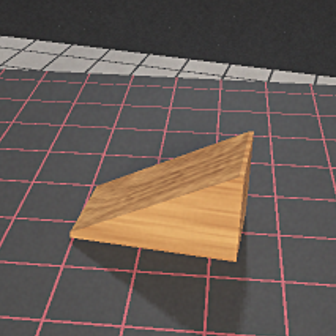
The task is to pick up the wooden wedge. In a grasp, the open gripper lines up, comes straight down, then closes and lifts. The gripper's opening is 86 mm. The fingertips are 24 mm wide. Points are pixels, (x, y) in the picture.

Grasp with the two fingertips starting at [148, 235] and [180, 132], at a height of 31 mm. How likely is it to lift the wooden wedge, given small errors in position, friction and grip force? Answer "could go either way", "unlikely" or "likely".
could go either way
